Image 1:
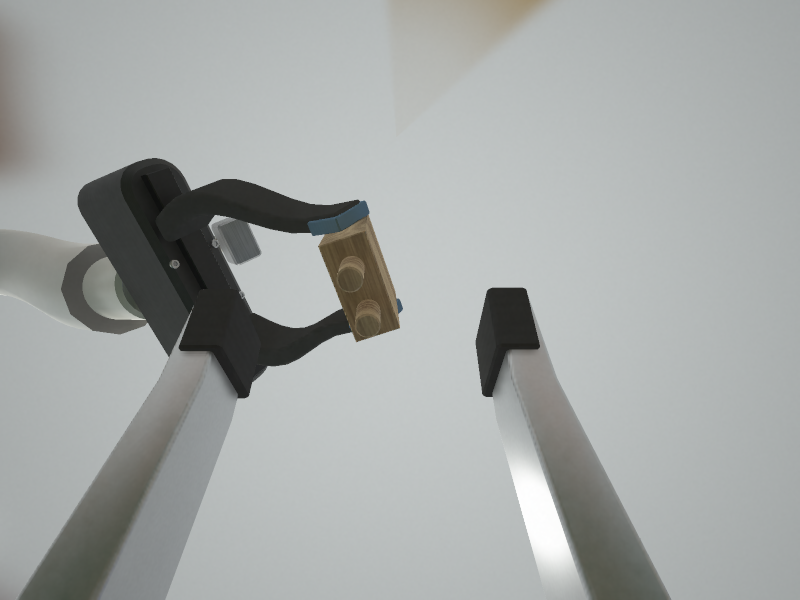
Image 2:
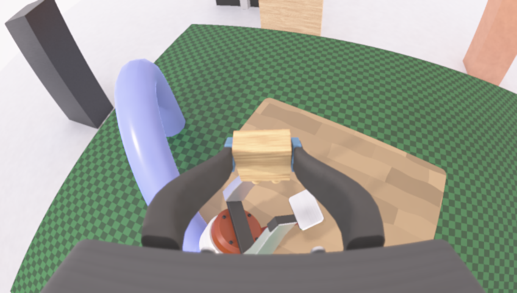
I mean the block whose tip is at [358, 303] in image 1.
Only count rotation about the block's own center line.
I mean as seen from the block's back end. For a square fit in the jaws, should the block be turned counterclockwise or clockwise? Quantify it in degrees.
0 degrees
